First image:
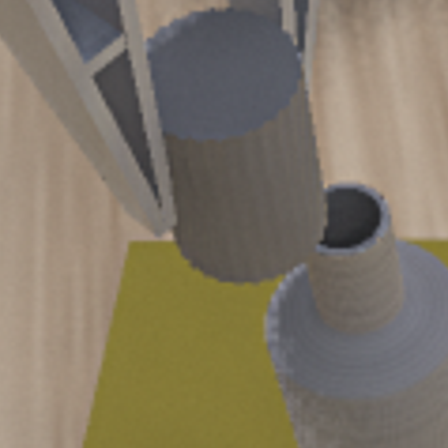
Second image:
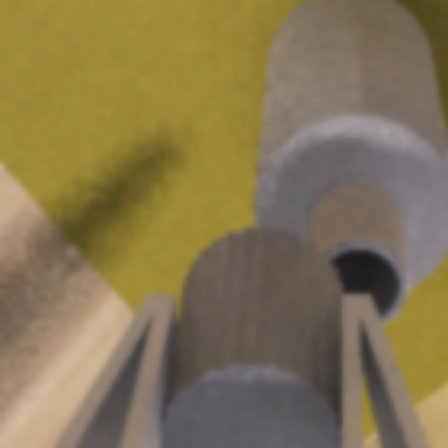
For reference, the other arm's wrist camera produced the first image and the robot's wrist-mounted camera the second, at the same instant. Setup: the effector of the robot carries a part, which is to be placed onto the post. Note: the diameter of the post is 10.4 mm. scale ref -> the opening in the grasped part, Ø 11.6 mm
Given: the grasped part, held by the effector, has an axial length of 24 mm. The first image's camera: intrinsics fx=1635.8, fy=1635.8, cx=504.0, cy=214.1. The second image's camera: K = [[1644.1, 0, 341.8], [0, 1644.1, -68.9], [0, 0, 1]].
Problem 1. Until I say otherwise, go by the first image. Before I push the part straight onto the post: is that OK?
Not yet. Swing the part's rear end 4° away from the viewer, pivoting on its leading end. Shift the part 10 mm to the right and 3 mm away from the viewer. Then slide it straight on.
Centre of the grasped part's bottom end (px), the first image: [250, 220]
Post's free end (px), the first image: [342, 218]
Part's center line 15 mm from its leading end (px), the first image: [229, 130]
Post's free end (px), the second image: [359, 286]
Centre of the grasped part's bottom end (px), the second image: [263, 297]
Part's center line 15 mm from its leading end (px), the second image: [255, 385]
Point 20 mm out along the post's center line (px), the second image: [363, 386]
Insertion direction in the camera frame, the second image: [-0.01, -0.25, 0.97]
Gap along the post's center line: 8 mm
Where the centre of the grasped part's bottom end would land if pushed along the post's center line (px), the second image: [265, 263]
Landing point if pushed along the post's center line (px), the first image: [263, 263]

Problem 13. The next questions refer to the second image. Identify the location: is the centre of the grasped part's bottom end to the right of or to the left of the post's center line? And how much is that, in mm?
10 mm left
